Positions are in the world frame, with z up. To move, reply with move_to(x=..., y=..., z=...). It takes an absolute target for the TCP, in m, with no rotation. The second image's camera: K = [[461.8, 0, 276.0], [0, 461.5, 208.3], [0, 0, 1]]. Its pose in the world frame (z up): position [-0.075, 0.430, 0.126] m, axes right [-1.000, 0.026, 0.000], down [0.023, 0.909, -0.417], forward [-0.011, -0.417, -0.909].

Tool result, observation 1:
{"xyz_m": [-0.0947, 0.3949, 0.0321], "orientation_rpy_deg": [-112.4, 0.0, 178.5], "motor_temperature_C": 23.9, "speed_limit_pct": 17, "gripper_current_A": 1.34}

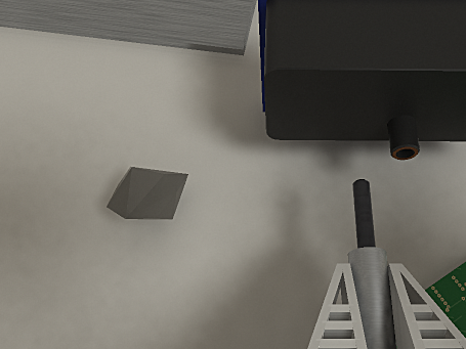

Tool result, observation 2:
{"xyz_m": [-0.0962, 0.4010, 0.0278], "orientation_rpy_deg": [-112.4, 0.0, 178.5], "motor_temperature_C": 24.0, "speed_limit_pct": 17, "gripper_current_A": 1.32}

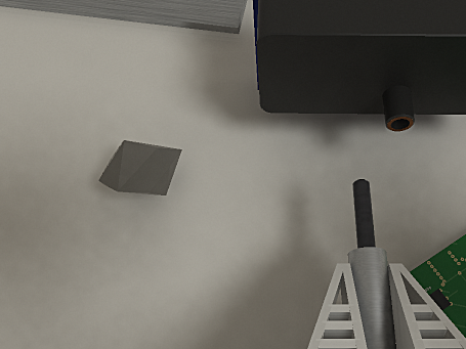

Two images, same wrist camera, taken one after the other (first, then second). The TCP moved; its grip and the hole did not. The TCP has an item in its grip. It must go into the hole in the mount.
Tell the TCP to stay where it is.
move_to(x=-0.0962, y=0.4010, z=0.0278)
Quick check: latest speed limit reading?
17%
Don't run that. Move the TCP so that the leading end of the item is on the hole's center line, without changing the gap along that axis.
move_to(x=-0.1073, y=0.4014, z=0.0277)
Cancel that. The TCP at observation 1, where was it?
[-0.0947, 0.3949, 0.0321]
